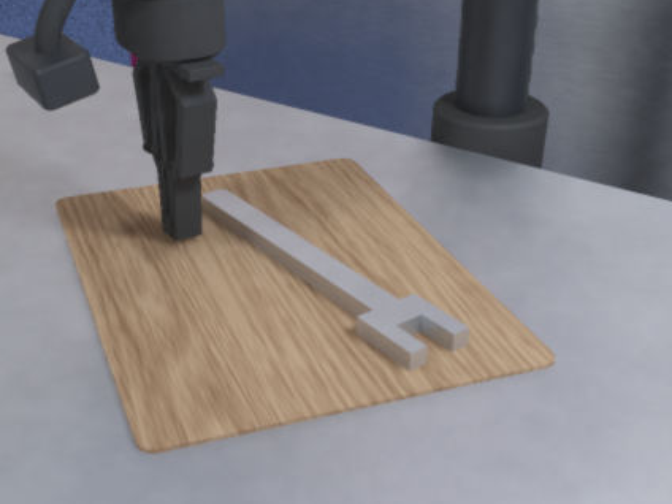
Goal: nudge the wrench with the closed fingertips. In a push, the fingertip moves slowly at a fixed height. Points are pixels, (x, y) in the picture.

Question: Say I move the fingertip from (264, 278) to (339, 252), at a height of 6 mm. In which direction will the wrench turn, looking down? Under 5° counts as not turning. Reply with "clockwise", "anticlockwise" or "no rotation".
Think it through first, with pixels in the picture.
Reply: In the picture, it goes mostly right.
The center of mass is at (321, 270).
The push's line passes above the center of mass.
Pushing right, above the center of mass, turns it clockwise.
Answer: clockwise
